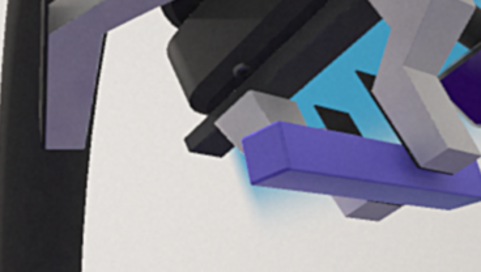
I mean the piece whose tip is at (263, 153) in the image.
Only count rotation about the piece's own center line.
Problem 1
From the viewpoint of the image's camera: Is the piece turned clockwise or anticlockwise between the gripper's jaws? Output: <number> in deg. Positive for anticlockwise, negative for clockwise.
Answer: -15
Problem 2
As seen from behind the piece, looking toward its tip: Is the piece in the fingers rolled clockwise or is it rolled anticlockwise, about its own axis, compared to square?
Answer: Anticlockwise
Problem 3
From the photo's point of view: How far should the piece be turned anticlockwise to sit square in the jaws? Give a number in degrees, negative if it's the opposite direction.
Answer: 15
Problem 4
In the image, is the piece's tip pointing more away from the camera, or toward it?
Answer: Toward
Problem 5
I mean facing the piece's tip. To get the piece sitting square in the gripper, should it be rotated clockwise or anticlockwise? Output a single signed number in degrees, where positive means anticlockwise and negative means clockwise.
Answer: 15
